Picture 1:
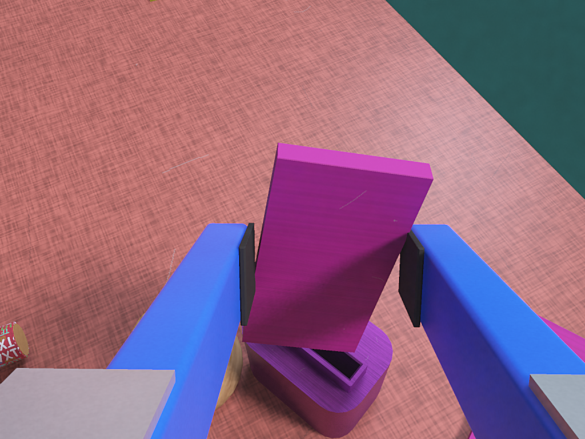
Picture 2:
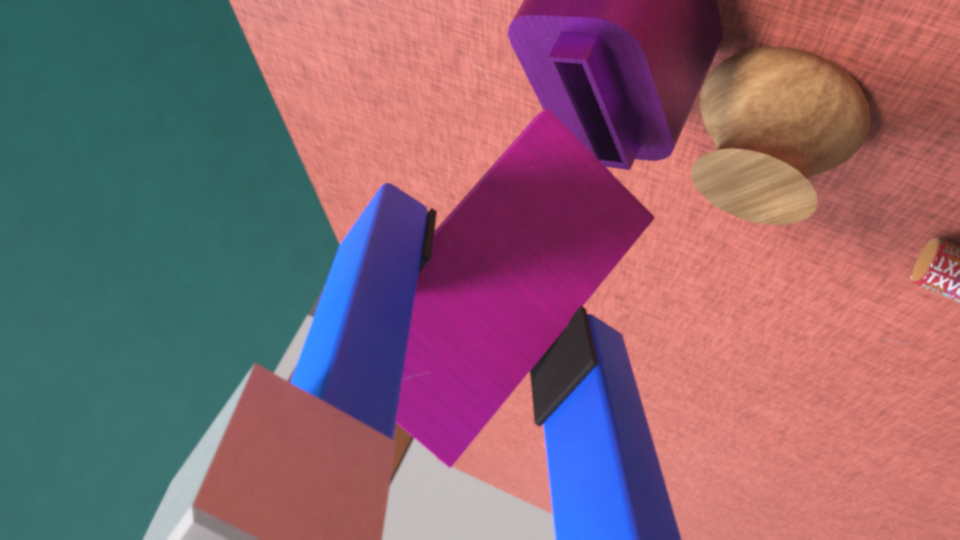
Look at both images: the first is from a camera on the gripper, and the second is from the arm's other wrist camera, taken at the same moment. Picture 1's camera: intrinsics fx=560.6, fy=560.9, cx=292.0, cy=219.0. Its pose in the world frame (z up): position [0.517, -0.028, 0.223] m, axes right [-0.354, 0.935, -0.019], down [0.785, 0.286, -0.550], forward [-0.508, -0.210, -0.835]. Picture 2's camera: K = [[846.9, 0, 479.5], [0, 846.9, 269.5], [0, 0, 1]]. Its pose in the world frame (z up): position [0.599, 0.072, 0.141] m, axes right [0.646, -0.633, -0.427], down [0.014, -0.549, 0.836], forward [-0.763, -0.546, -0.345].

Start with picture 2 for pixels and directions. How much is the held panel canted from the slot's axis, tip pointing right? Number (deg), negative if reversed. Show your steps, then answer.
Tip at (597, 165)
50 mm back along its center line: (478, 305)
If it were straight, that would be at (521, 324)
The difference has a component of 47.3 px left
At about 3.96 px/mm, that's 47.3 / 3.96 = 11.9 mm
Its tail end leans asin(11.9 / 50) = 14° that way, so its tip points right
=> 14
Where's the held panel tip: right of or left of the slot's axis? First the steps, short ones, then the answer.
Tip at (597, 165), slot at (591, 117)
Gap along the axis ≈ 15.9 mm
Pushed straight in, it lands at (619, 119)
Its miss has a component of 26.3 px right
Scale that way ≈ 3.6 px/mm
Offset = 26.3 / 3.6 = 7.3 mm
=> Right
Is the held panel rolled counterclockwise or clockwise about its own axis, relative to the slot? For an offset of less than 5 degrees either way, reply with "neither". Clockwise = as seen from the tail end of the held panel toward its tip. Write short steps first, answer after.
Across its tip, its midline runs from (543, 110) to (649, 218)
Matched to the slot, that would run from (575, 113) to (617, 210)
So it's rolled about 39° counterclockwise
=> Counterclockwise
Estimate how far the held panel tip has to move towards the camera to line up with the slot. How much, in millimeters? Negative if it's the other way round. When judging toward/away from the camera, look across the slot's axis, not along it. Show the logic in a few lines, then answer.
Picture 2: tip at (597, 165), slot at (591, 117)
Picture 1: tip at (298, 340), slot at (312, 337)
Let g be the gap along the axis, d the offset away from picture 2's camera, and s the offset to the right in picture 2
s ≈ 7.3 mm
In picture 2 it looks 10.6 mm out along the axis: 0.84 g + 0.54 d - 0.01 s = 10.6
In picture 1 it looks -1.0 mm out along the axis: 0.37 g + 0.87 d - 0.33 s = -1.0
Solving: g = 16.1 mm, d = -5.2 mm
=> -5.2
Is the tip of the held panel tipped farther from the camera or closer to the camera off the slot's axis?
Closer
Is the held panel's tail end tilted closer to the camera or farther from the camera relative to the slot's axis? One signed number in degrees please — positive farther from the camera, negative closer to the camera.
8
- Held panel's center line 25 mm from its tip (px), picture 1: (311, 299)
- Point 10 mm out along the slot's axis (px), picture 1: (312, 328)
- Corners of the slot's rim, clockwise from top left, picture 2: (556, 63), (580, 65), (622, 164), (600, 161)
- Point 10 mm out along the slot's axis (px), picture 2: (577, 145)
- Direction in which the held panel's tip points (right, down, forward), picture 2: [0.64, -0.74, 0.19]
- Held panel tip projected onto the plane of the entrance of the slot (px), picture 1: (299, 354)
